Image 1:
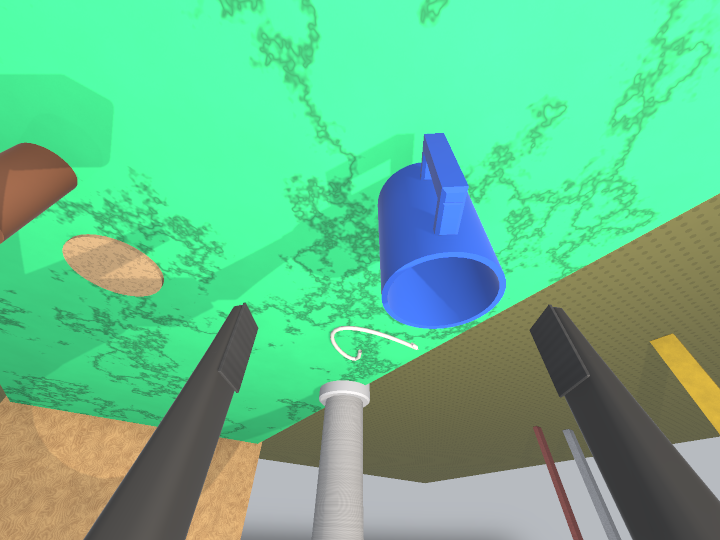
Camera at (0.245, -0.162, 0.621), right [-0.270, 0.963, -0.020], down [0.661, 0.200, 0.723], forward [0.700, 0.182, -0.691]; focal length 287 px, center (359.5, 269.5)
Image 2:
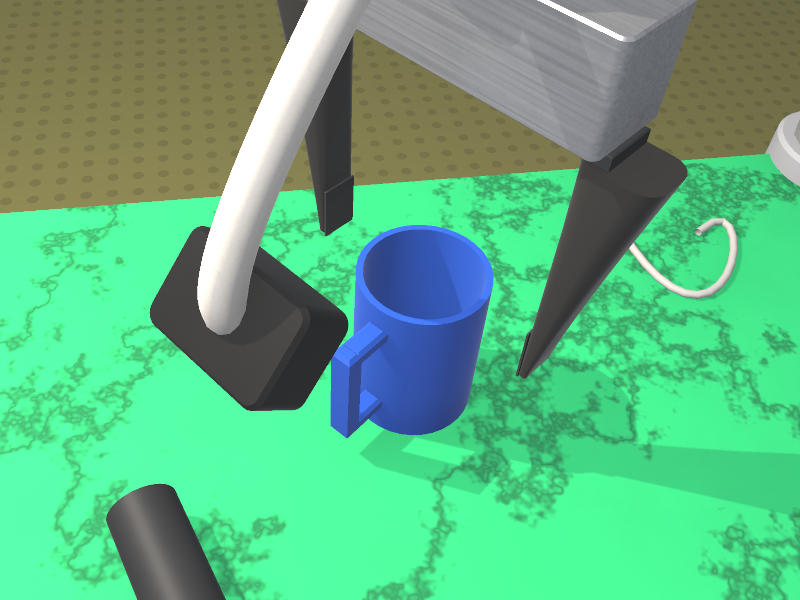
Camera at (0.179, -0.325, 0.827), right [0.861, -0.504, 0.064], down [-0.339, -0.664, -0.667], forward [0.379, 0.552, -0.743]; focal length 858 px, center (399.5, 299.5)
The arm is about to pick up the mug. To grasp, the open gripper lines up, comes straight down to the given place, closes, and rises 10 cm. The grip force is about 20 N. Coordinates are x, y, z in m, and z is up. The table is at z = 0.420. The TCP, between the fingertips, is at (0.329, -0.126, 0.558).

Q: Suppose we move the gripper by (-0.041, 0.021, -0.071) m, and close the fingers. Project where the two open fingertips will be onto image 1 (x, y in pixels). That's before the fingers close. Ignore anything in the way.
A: (342, 148) and (577, 146)

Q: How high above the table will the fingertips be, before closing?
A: 0.067 m

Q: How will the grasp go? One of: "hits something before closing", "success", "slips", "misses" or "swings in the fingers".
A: misses

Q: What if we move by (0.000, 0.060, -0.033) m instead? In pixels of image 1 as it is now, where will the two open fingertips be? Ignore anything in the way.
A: (393, 281) and (614, 282)

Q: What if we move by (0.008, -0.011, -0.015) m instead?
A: (236, 293) and (488, 294)

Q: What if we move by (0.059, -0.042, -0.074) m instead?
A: (219, 262) and (378, 262)

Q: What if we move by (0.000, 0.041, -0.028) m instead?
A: (356, 282) and (587, 282)

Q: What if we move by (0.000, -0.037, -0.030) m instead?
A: (182, 242) and (434, 242)

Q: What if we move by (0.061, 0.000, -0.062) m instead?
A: (277, 289) and (437, 289)

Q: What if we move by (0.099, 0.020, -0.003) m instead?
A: (284, 401) and (452, 404)
